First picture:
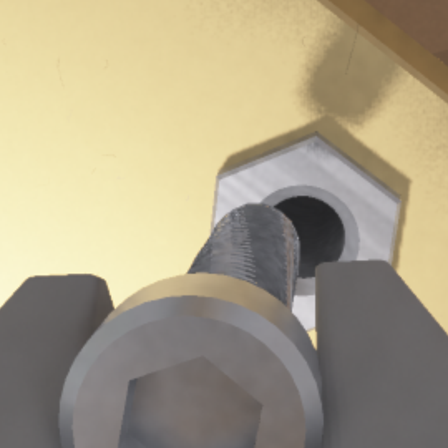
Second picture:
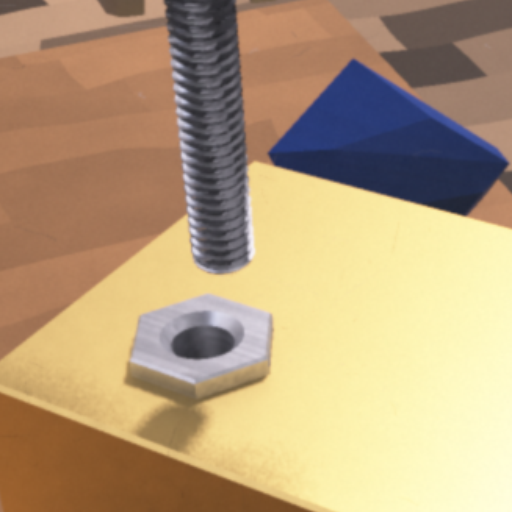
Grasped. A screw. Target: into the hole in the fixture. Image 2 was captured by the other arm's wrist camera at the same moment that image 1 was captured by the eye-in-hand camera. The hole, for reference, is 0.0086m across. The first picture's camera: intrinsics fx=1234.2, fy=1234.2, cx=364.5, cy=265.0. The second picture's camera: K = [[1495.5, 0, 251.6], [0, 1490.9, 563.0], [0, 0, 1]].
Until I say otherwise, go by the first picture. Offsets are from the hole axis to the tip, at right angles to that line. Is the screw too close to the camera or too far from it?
Too close
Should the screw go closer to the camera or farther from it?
Farther
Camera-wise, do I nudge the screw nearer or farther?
farther
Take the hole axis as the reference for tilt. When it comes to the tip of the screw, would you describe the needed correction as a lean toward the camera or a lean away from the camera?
Toward
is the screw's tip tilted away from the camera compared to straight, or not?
yes
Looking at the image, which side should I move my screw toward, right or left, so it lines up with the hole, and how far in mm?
Right, 4.1 mm
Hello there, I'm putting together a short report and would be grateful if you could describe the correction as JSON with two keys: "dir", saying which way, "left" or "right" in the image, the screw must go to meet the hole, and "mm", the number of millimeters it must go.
{"dir": "right", "mm": 4.1}
